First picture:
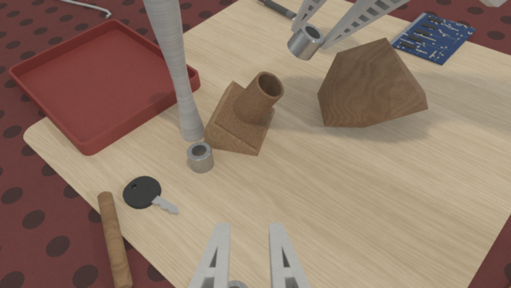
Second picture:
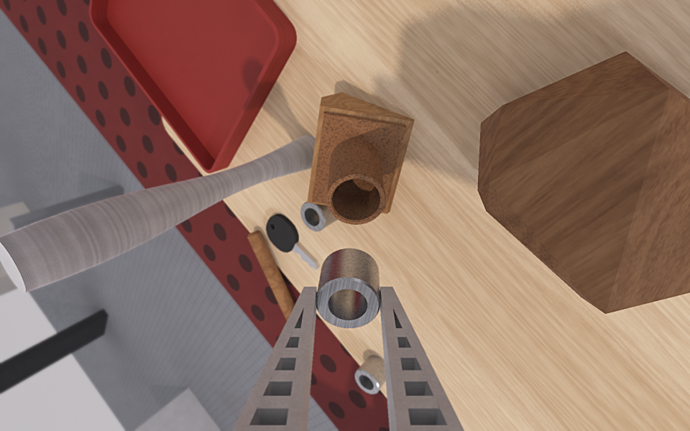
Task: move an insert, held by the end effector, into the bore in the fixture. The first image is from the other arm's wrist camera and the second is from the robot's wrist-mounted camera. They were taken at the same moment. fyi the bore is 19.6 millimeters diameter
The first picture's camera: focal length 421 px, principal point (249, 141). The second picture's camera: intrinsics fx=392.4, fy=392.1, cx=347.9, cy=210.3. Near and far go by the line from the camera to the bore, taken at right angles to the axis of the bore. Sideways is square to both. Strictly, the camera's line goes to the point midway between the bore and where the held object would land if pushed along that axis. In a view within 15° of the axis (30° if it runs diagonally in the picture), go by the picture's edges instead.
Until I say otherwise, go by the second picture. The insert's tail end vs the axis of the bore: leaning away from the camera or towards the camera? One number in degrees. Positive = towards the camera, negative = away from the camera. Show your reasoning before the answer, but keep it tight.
If it were straight, the insert would be seen about 42° from end-on
It's seen about 36° from end-on
Its tail end leans 42 - 36 = 6° towards the camera, so its leading end points away from the camera
Answer: 6

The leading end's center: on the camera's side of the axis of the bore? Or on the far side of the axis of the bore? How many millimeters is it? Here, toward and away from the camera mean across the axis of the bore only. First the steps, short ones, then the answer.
The second picture: leading end at (350, 272), bore at (356, 200)
The first picture: leading end at (299, 50), bore at (270, 84)
Let g be the gap along the axis, d the offset away from the second picture's camera, and s the offset to the right in the second picture
s ≈ -2.7 mm
In the second picture it looks 23.0 mm out along the axis: 0.52 g + 0.86 d + 0.01 s = 23.0
In the first picture it looks 29.1 mm out along the axis: 0.76 g - 0.59 d + 0.26 s = 29.1
Solving: g = 40.8 mm, d = 2.1 mm
Answer: 2.1 mm to the far side

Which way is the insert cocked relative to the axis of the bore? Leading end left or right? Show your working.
Leading end at (350, 272)
10 mm back along its center line: (348, 292)
If it were straight, that would be at (350, 295)
The difference has a component of 1.4 px left
At about 3.35 px/mm, that's 1.4 / 3.35 = 0.4 mm
Its tail end leans asin(0.4 / 10) = 2° that way, so its leading end points right
Answer: Right

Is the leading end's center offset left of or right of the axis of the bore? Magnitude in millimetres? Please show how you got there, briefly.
Leading end at (350, 272), bore at (356, 200)
Gap along the axis ≈ 40.8 mm
Pushed straight in, it lands at (349, 205)
Its miss has a component of 6.6 px left
Scale that way ≈ 2.46 px/mm
Offset = 6.6 / 2.46 = 2.7 mm
Answer: 2.7 mm left
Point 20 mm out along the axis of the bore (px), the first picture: (285, 68)
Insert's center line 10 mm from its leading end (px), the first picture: (307, 39)
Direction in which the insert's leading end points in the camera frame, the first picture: [-0.46, 0.56, 0.68]
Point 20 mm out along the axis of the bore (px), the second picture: (357, 229)
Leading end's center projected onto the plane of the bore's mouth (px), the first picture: (266, 85)
